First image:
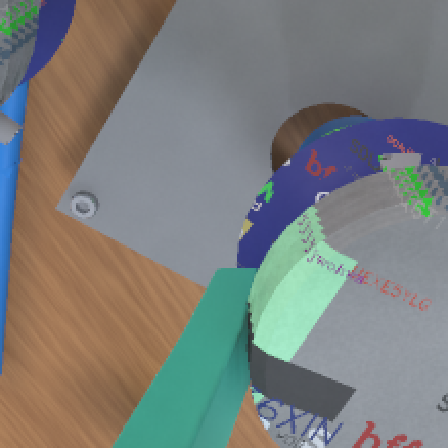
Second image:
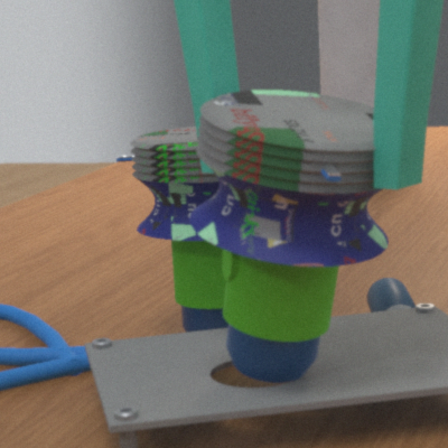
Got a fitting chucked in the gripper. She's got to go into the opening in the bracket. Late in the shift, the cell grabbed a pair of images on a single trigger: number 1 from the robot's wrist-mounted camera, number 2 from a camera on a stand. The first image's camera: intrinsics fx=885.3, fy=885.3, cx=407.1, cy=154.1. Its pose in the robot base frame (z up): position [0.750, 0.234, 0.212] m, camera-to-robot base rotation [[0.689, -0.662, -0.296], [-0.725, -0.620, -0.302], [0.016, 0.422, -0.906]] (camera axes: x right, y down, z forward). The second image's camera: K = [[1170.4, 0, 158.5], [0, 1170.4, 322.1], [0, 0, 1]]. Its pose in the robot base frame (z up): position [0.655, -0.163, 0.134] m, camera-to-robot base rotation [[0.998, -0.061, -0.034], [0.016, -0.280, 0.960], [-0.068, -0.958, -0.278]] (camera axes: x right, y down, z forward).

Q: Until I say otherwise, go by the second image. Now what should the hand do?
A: Tilt the fitting's rear end 9° left and 8° away from the camera, pivoting on its leading end. Move the fitting 3.6 mm left and 2.2 mm away from the camera. Then guide it straight in.
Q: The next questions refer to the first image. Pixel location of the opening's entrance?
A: (331, 159)
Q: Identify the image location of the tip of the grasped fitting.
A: (347, 160)
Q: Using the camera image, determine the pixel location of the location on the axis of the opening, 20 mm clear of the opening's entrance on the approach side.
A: (325, 198)
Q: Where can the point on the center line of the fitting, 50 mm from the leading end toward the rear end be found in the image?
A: (392, 268)
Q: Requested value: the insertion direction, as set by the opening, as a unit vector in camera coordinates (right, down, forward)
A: [-0.02, -0.42, 0.91]
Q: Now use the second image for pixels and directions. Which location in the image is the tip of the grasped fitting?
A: (269, 365)
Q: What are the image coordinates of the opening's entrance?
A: (257, 371)
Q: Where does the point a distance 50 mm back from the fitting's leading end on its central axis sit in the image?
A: (290, 212)
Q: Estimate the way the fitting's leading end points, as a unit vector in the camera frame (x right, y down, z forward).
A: [-0.08, 0.90, 0.42]
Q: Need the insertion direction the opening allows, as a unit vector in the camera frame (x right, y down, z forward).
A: [0.07, 0.96, 0.28]
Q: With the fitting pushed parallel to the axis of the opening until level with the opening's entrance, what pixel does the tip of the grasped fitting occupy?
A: (269, 373)
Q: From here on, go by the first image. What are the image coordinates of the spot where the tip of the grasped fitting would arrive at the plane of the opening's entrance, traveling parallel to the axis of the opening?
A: (348, 156)
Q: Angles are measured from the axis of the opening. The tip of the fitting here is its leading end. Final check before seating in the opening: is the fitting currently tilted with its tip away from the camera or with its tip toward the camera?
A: It is tilted with its tip 2° away from the camera.
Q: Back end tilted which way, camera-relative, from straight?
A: Toward the camera.
